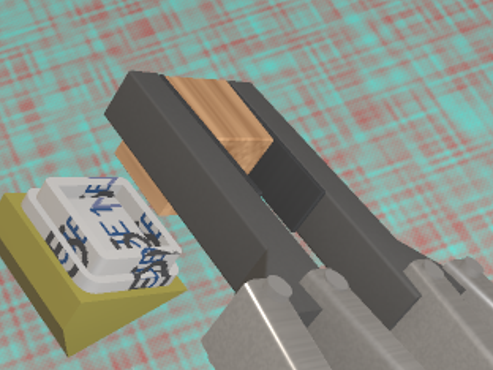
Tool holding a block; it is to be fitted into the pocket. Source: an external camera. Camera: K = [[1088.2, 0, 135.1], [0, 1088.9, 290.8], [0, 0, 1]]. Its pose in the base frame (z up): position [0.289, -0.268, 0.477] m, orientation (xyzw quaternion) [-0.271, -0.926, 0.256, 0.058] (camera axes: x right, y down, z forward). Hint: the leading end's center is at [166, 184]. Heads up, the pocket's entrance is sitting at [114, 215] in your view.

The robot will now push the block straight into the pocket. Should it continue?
No. Swing the block's rear end 3° to the far side, pivoting on its leading end. Shift the block 0.55 cm left and 0.34 cm to the far side. Then push it straight in.
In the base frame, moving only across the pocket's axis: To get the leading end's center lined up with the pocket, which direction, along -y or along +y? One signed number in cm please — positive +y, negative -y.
-0.64
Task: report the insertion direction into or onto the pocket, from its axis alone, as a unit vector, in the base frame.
[0.59, 0.00, -0.81]
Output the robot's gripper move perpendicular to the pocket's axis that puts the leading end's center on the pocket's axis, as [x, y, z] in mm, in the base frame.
[0.3, -6.4, 0.2]
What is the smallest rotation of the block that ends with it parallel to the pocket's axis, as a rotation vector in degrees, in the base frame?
[2, -2, 1]
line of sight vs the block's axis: 59°
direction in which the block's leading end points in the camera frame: [-0.48, 0.65, 0.59]
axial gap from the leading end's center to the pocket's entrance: 1.51 cm
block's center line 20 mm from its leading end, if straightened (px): [216, 108]
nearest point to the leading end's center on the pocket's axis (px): [148, 163]
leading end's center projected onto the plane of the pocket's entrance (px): [131, 236]
